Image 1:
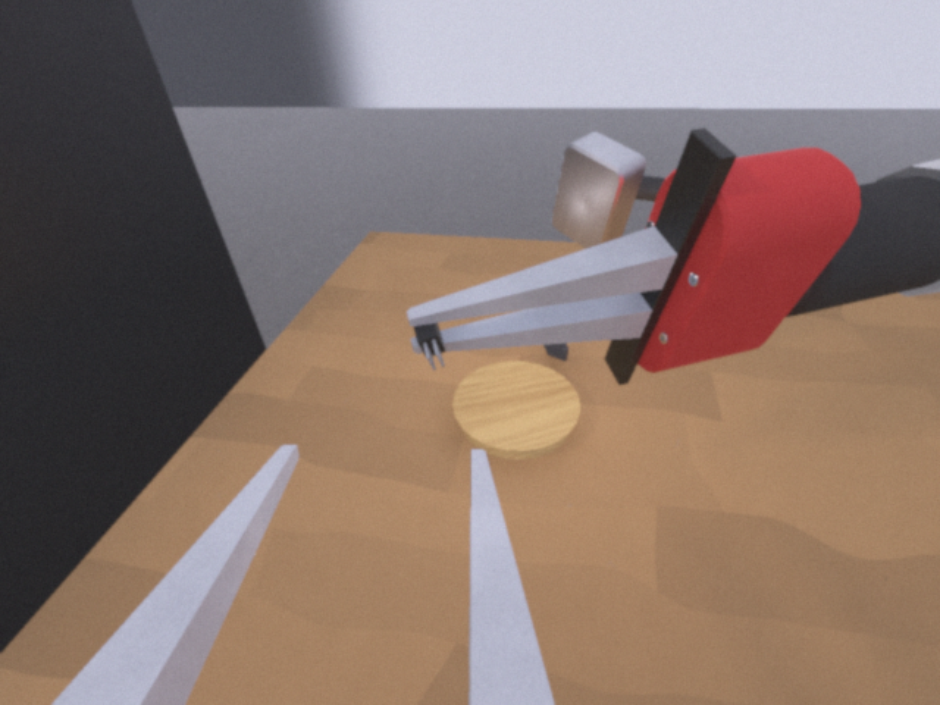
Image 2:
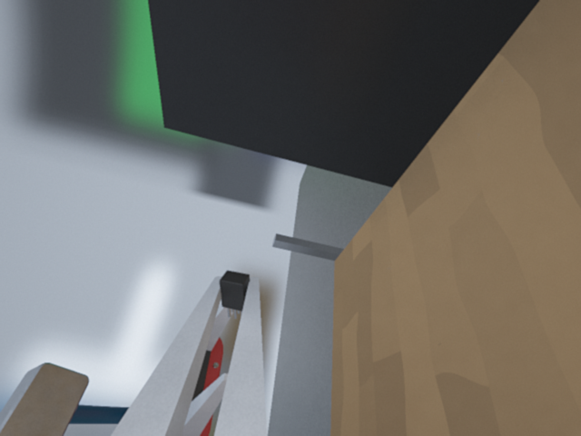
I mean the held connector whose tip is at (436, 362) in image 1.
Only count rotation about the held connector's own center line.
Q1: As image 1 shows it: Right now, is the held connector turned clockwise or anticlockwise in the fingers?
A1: anticlockwise
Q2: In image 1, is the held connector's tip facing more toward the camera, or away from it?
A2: toward
